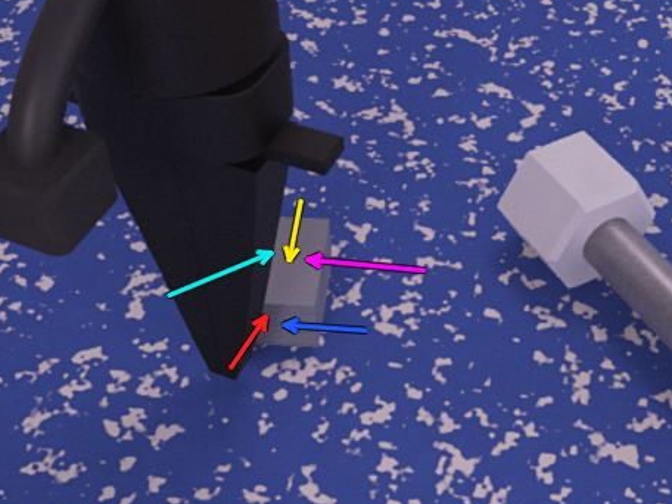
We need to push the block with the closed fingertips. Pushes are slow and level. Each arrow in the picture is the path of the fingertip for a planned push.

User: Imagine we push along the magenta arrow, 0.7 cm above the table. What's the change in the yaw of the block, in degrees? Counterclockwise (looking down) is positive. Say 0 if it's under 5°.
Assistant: 33
